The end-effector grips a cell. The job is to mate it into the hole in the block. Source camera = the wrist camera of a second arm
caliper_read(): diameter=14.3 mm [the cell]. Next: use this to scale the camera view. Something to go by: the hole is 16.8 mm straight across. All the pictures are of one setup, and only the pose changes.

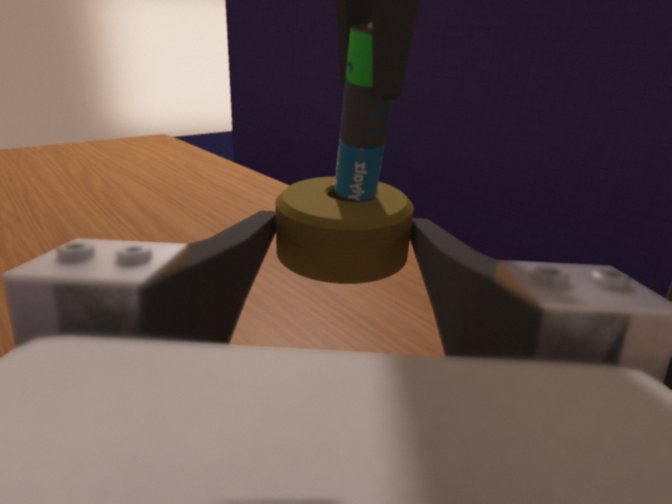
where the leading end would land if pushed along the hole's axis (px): [355, 194]
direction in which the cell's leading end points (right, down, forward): [-0.09, 0.81, 0.58]
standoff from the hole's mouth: 1.4 mm

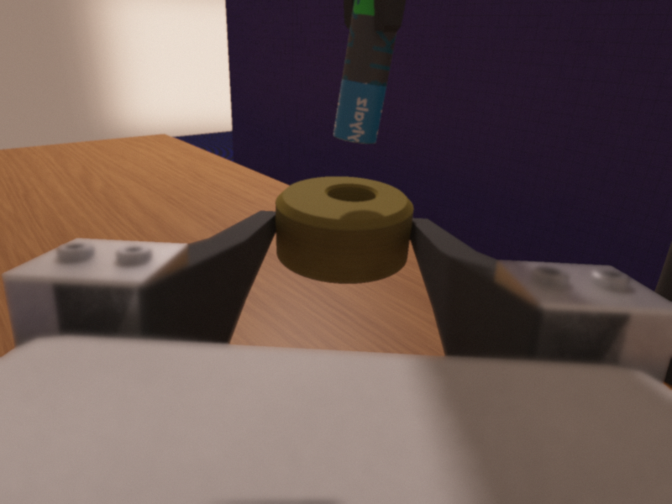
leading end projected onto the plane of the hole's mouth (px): [351, 190]
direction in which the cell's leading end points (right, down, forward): [-0.16, 0.92, 0.36]
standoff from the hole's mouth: 17.4 mm

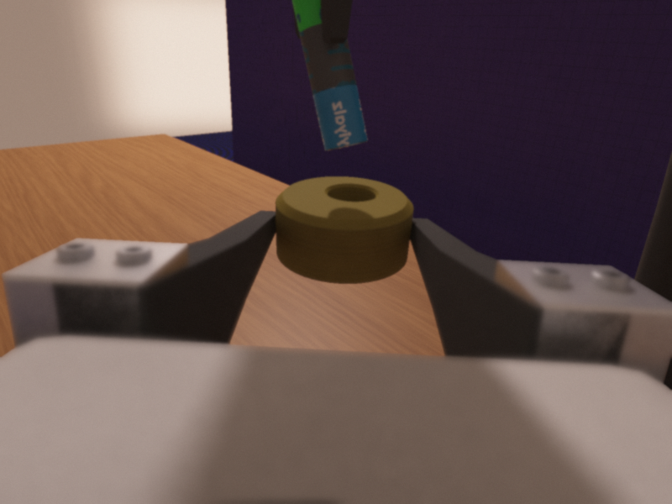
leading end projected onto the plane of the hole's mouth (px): [344, 192]
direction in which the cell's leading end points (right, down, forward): [0.21, 0.96, 0.20]
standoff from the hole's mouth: 15.7 mm

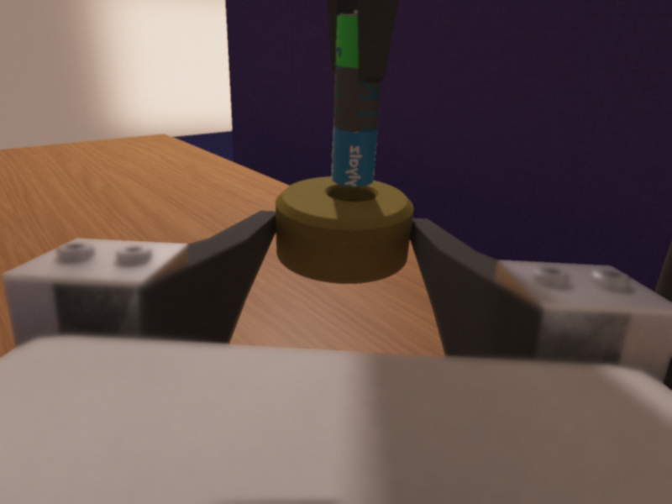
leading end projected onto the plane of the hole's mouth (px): [351, 192]
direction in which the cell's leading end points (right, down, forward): [-0.04, 0.89, 0.45]
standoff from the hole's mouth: 4.1 mm

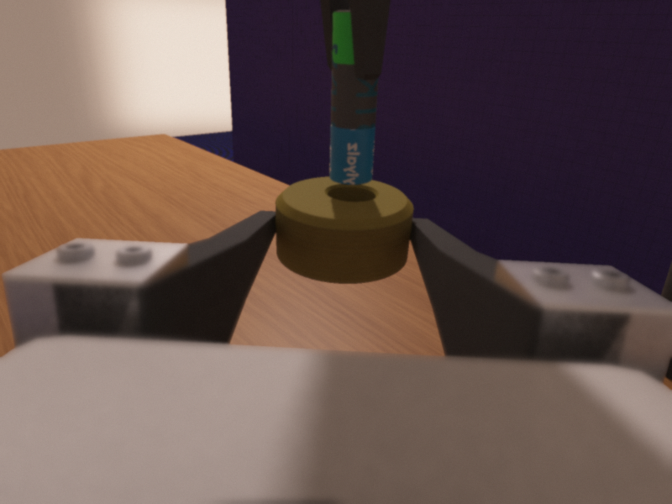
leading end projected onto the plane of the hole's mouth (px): [350, 192]
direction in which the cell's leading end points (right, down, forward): [-0.03, 0.90, 0.44]
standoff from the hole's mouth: 4.9 mm

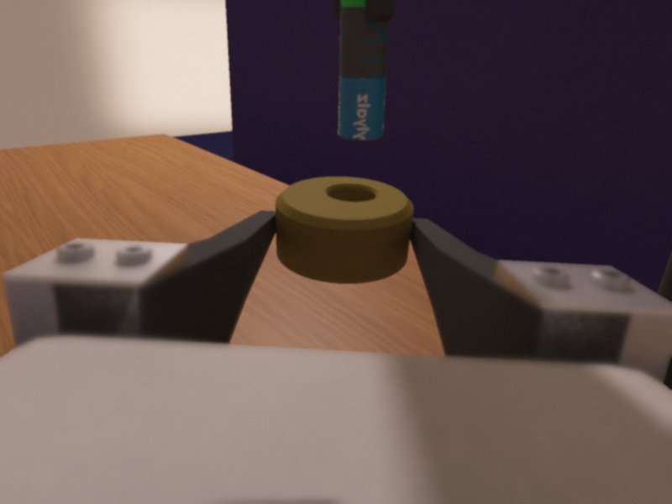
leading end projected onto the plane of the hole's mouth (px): [356, 194]
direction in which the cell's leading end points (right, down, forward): [-0.02, 0.90, 0.43]
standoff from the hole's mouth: 19.7 mm

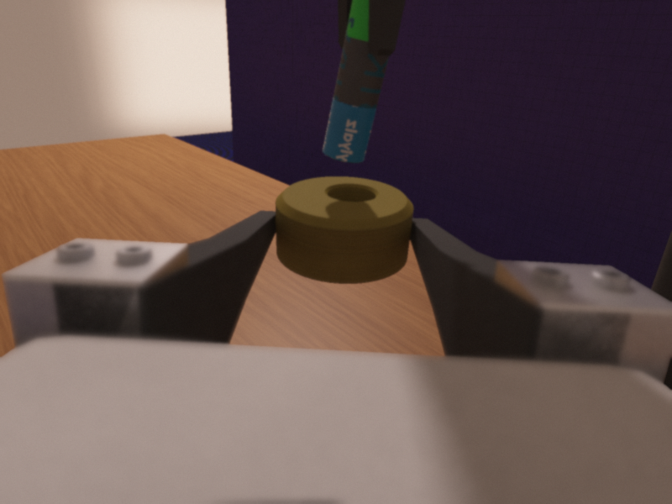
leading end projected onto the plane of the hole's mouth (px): [341, 188]
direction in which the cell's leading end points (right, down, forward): [-0.21, 0.87, 0.44]
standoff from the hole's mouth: 11.5 mm
